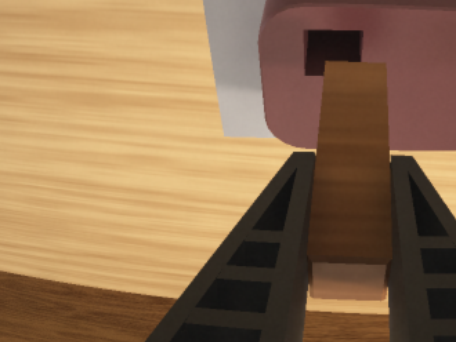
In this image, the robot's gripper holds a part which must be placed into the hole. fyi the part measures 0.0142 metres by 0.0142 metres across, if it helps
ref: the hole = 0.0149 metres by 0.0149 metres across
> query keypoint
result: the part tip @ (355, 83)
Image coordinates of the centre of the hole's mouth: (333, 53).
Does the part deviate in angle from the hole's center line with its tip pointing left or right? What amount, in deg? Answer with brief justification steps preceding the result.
Tip at (355, 83)
50 mm back along its center line: (349, 257)
If it were straight, that would be at (357, 260)
The difference has a component of 8.2 px left
At about 5.53 px/mm, that's 8.2 / 5.53 = 1.5 mm
Its tail end leans asin(1.5 / 50) = 2° that way, so its tip points right
Answer: right, 2°

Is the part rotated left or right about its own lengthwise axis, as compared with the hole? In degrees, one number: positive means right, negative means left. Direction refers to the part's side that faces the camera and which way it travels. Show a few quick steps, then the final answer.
Across its tip, its midline runs from (329, 82) to (380, 84)
Matched to the hole, that would run from (329, 82) to (380, 84)
So it's rolled about 0°
Answer: 0

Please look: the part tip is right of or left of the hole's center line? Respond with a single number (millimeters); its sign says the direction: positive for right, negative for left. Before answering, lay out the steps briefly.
Tip at (355, 83), hole at (333, 53)
Gap along the axis ≈ 11.1 mm
Pushed straight in, it lands at (354, 55)
Its miss has a component of 21.7 px right
Scale that way ≈ 3.9 px/mm
Offset = 21.7 / 3.9 = 5.6 mm
Answer: +5.6
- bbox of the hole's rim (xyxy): [303, 29, 363, 77]
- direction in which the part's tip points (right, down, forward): [0.03, -0.66, 0.75]
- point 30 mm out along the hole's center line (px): (330, 137)
